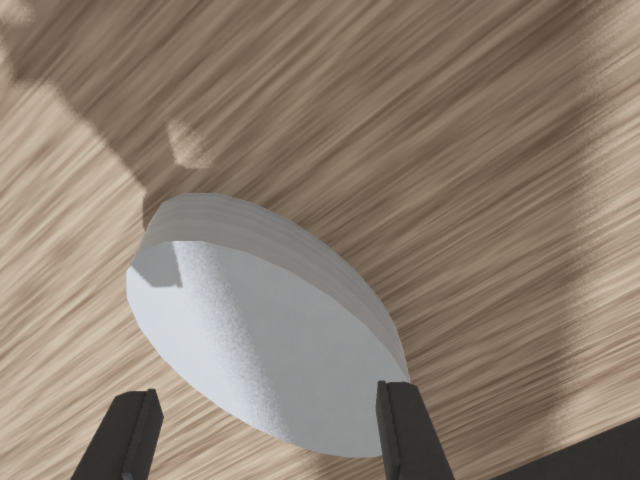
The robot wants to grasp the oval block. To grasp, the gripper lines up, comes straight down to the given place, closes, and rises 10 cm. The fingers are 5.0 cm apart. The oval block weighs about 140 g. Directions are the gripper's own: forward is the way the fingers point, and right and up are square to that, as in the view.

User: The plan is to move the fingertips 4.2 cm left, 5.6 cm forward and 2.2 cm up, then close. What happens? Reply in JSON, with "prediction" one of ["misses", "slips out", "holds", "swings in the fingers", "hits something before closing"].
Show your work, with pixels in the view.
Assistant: Open fingertips: (47, 203) and (215, 199)
Their height above the table: 0.5 cm
Way in: a finger hits the oval block at (208, 252).
Answer: {"prediction": "hits something before closing"}
